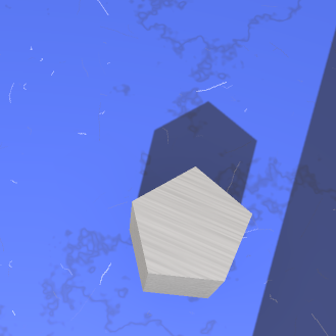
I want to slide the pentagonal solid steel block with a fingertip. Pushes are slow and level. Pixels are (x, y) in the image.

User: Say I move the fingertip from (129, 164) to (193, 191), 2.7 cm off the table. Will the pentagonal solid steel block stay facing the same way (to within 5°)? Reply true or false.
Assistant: false
